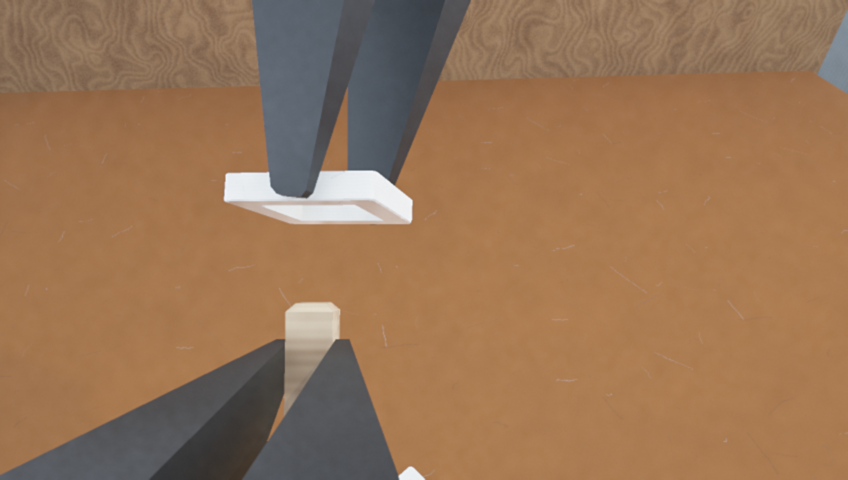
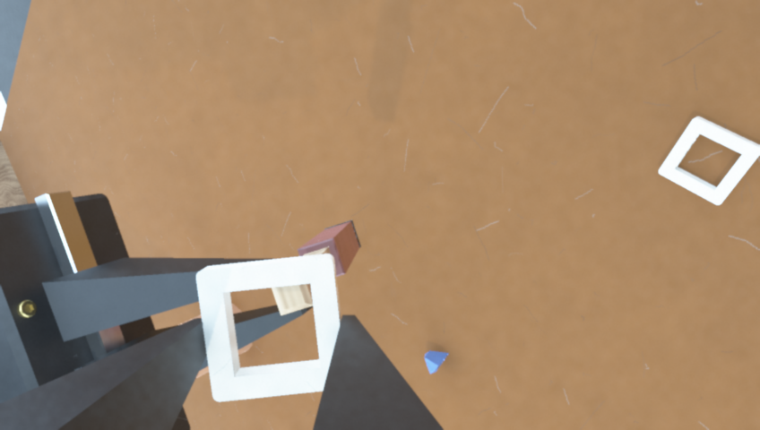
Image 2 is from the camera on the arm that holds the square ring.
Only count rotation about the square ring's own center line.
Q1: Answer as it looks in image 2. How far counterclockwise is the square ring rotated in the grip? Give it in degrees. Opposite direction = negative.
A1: 5
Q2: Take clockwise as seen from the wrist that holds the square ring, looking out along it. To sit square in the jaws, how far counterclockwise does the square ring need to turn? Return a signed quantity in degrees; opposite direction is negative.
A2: -5
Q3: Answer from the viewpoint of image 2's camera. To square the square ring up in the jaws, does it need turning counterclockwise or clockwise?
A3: clockwise
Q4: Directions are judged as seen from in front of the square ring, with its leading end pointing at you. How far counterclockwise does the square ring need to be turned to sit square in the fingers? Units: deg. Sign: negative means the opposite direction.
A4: 5
